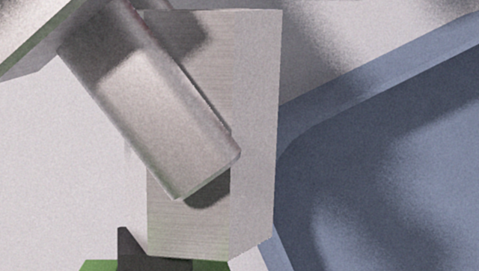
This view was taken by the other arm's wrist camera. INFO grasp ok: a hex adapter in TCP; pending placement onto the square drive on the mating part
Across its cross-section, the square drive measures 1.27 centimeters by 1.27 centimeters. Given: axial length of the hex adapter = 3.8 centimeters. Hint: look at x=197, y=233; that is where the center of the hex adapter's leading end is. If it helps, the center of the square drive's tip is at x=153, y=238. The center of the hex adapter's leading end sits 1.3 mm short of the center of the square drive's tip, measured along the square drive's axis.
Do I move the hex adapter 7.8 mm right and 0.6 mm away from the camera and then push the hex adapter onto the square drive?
Not yet. That move goes the wrong way. Twist the hex adapter 16° counterclockwise, as seen from its rear end. Move the hex adapter 7.8 mm left and 0.6 mm away from the camera. Then slide it straight on.
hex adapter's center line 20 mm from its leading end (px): x=198, y=120
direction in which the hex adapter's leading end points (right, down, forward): [0.01, 0.96, 0.28]
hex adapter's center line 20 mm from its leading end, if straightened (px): x=198, y=120
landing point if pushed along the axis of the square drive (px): x=197, y=240
